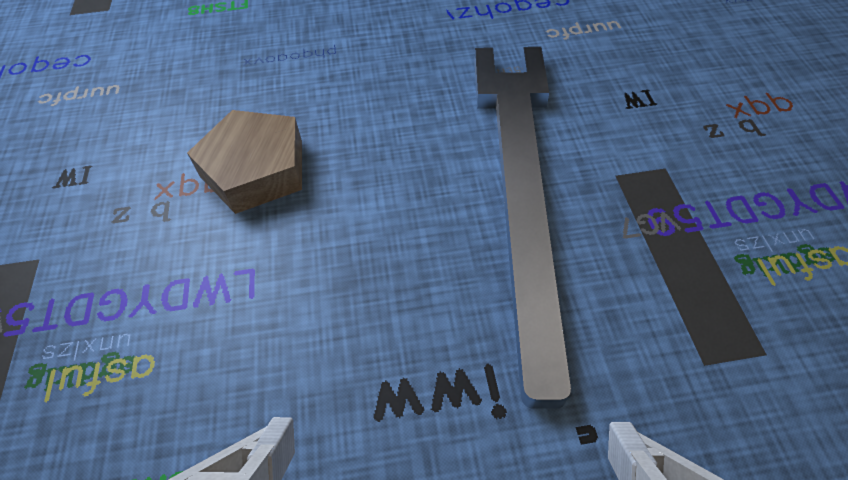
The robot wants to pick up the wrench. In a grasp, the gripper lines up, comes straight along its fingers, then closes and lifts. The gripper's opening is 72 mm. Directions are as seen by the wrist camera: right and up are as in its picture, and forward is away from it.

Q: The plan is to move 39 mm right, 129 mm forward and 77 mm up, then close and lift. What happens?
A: The fingers miss it, and close on air.
